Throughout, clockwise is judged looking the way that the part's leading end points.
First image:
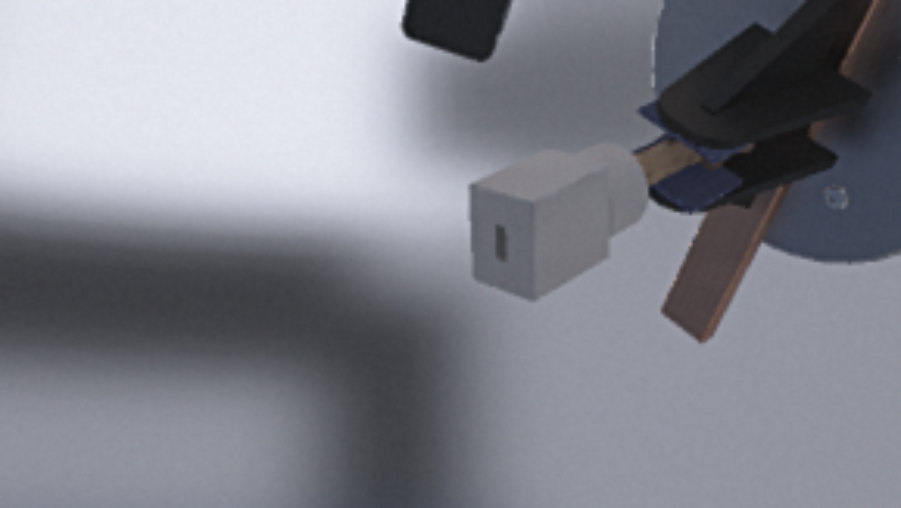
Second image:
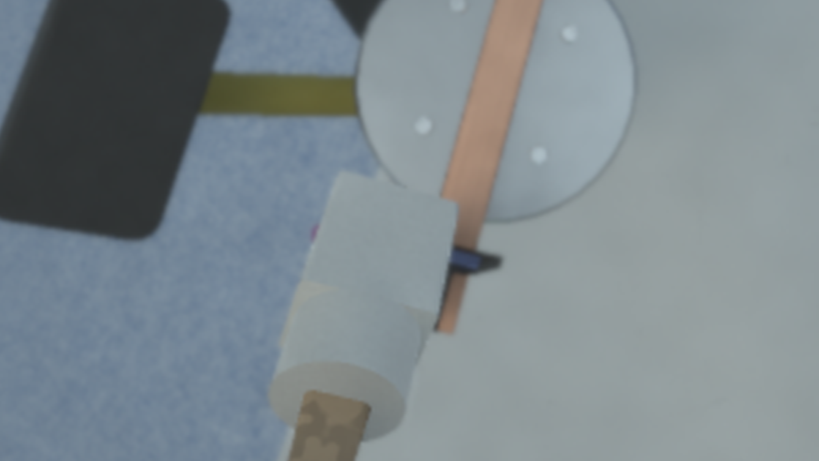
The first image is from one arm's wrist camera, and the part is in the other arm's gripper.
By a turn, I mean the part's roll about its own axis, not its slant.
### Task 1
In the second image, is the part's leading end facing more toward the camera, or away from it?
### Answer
away
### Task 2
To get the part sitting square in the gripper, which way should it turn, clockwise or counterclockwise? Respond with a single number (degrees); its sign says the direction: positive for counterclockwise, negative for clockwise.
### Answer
21.8
